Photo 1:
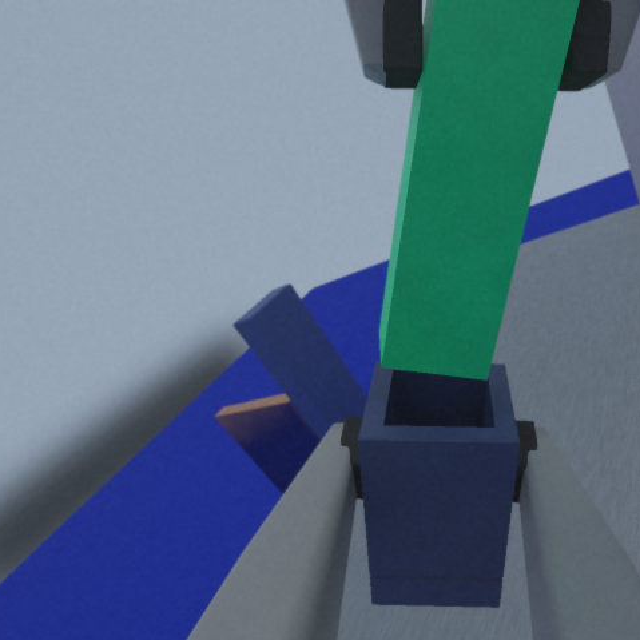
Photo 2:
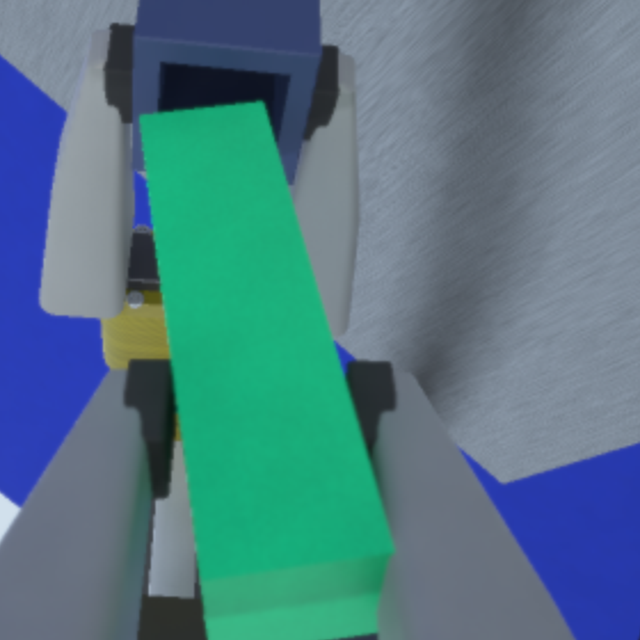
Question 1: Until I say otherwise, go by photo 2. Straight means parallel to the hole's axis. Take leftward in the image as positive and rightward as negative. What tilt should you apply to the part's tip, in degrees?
-10°
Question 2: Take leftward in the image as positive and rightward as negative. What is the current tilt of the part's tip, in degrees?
10°
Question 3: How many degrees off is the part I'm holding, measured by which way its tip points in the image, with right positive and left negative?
-10°
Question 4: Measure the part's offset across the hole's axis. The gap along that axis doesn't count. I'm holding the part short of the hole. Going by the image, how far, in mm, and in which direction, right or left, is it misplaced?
2.5 mm, left
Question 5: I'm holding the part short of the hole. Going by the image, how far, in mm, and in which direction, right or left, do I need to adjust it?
2.5 mm, right
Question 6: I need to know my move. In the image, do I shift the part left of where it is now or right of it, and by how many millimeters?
Right of it, 2.5 mm
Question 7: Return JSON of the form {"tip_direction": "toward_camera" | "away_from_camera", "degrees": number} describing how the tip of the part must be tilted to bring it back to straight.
{"tip_direction": "toward_camera", "degrees": 7}
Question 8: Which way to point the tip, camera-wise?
Toward the camera.
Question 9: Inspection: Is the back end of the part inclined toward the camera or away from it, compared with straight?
The back end is inclined 7° toward the camera.
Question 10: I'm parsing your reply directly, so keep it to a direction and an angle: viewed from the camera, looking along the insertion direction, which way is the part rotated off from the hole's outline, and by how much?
counterclockwise 7°
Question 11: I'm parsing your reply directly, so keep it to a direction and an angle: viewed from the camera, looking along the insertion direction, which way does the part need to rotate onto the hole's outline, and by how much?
clockwise 7°
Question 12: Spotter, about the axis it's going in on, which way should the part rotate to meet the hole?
Clockwise
